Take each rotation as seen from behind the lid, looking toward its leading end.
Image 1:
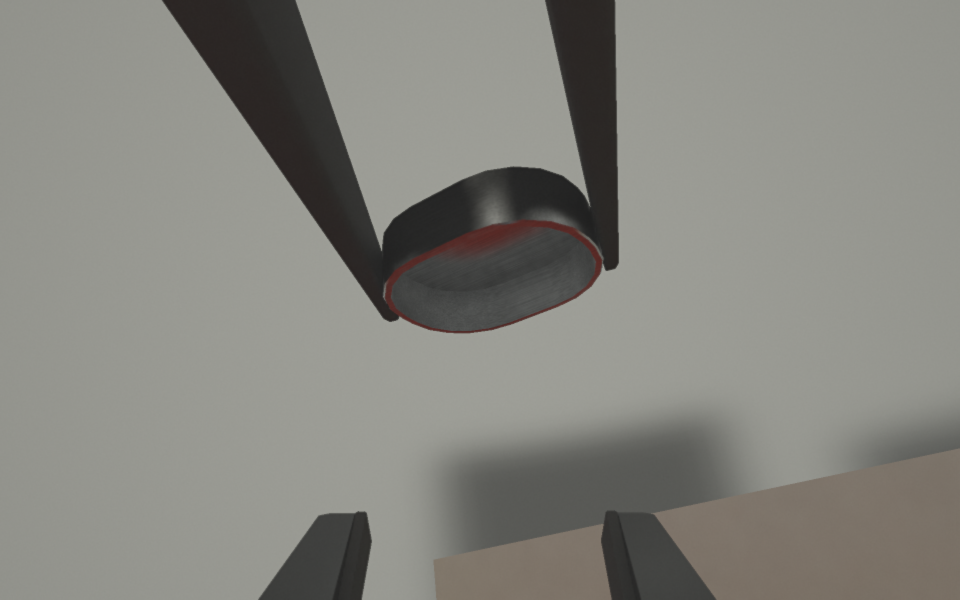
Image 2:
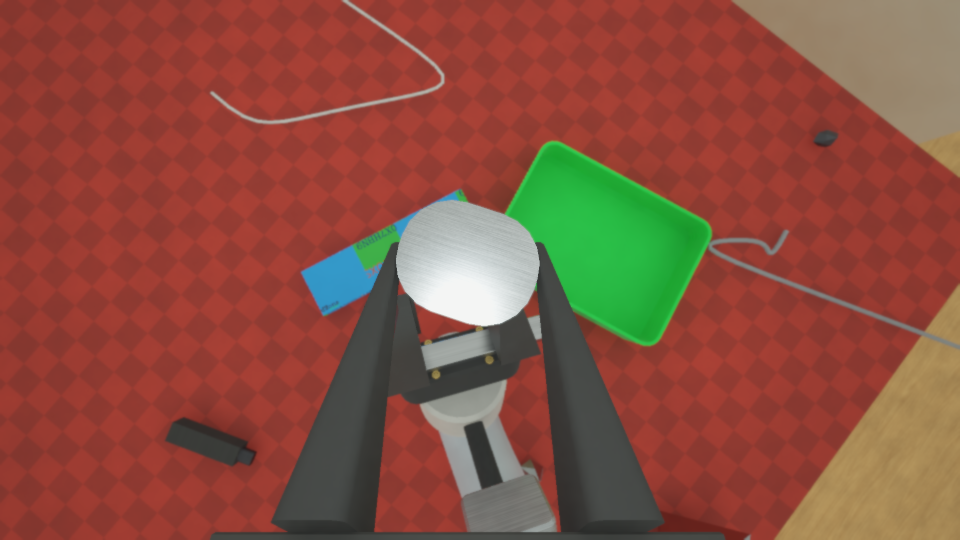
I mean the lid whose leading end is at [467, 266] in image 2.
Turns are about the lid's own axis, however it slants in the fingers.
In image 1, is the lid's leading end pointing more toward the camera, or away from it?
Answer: Toward

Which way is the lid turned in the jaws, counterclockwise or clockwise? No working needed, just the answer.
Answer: Clockwise

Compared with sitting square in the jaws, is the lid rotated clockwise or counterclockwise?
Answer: Clockwise

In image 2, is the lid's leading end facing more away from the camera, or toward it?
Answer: Away
